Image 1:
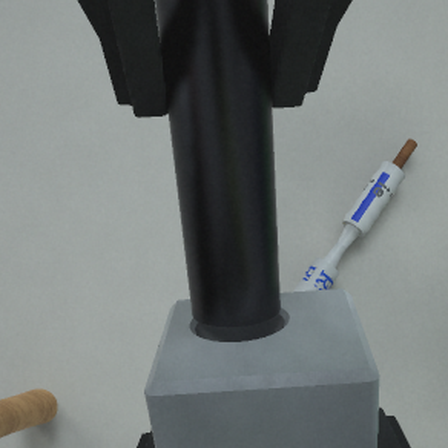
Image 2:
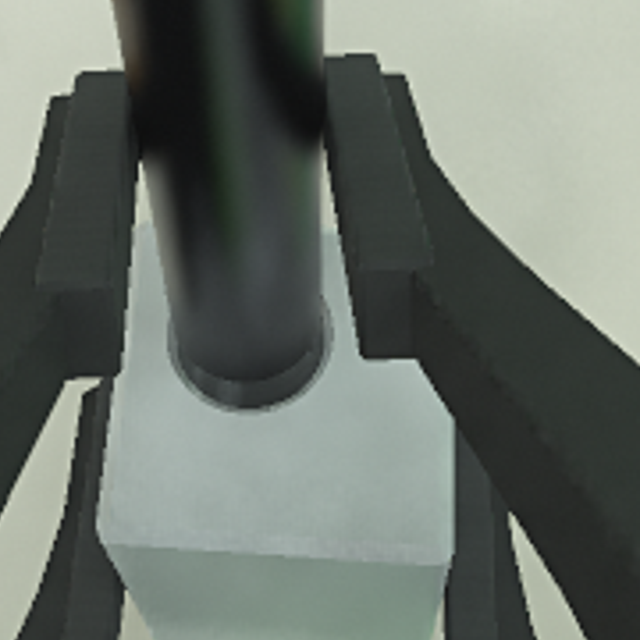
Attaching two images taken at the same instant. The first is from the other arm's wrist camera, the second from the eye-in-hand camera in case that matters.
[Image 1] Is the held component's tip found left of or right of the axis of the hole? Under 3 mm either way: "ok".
ok
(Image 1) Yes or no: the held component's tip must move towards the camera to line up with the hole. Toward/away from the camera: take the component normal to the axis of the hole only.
Yes
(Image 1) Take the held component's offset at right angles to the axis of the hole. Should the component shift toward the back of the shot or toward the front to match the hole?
Toward the front
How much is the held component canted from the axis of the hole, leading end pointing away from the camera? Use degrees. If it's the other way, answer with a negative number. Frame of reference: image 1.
-1
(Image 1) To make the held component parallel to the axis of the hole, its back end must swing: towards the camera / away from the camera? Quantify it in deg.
Towards, 1 deg
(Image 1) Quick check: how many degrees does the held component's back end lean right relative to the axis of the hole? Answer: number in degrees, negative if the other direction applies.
1
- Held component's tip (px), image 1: (236, 310)
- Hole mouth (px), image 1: (239, 320)
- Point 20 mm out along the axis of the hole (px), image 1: (228, 212)
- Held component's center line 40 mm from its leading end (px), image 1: (217, 69)
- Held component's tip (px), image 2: (245, 311)
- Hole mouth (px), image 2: (249, 333)
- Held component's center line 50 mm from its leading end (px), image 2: (223, 56)
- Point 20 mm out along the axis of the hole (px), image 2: (238, 255)
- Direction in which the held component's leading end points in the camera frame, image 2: [0.06, 0.57, 0.82]
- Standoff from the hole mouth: 1 mm
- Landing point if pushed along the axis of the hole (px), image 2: (246, 316)
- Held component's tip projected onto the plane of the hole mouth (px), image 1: (237, 316)
